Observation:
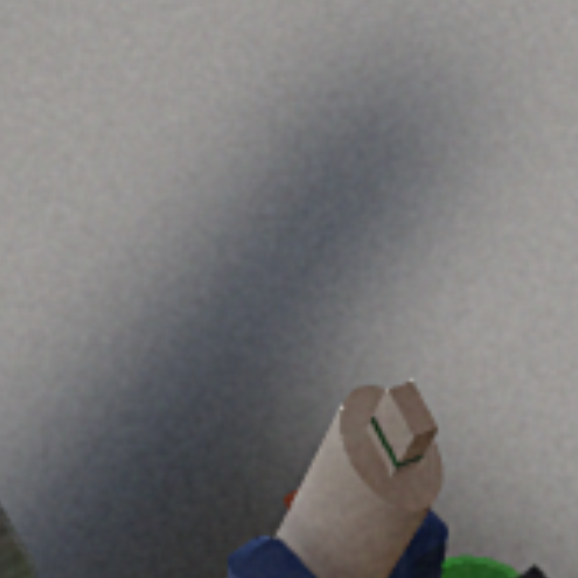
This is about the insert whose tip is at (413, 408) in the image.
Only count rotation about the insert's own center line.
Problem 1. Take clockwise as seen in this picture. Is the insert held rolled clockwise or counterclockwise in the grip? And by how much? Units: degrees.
10.9° clockwise
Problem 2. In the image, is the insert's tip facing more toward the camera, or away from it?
toward
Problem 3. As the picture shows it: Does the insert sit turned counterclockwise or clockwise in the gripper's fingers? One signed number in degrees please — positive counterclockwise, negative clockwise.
-10.9
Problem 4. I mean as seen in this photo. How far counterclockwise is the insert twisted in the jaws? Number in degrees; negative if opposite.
-10.9
